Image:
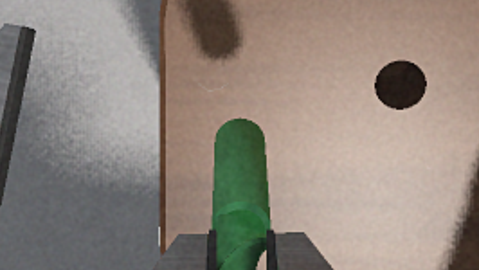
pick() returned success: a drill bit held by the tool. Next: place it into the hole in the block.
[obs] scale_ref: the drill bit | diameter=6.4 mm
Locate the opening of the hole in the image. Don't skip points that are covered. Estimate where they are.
[400, 85]

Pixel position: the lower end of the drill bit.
[239, 140]

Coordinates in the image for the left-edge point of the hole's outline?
[375, 90]

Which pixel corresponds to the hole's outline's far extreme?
[405, 109]

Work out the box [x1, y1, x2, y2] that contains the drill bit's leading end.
[220, 121, 259, 159]

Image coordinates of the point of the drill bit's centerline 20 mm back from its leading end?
[240, 198]

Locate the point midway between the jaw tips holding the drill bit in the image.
[241, 259]

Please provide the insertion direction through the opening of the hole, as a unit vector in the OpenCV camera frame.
[0.03, -0.27, 0.96]

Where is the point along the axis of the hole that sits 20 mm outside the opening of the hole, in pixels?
[419, 131]

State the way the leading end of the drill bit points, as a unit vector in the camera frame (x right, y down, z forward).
[0.03, -0.27, 0.96]

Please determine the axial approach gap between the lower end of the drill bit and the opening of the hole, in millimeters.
19 mm

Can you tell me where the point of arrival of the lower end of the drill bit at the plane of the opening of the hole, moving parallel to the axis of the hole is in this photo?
[239, 96]

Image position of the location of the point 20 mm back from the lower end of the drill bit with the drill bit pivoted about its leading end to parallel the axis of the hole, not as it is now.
[240, 198]

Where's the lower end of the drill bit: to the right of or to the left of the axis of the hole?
left

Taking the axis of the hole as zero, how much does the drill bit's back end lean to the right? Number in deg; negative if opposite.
0

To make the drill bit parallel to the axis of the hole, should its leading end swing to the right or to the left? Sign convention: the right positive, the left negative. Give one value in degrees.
0
